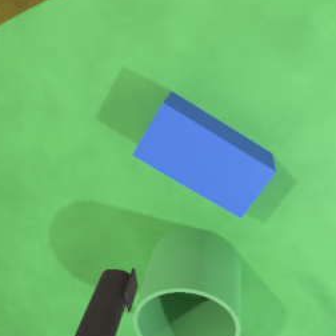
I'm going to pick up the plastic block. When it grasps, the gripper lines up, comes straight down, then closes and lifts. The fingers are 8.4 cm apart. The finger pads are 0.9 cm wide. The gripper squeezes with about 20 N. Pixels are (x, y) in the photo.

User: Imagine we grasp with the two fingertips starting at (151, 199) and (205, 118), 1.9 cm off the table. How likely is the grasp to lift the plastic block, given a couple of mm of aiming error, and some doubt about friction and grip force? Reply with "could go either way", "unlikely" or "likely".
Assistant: could go either way
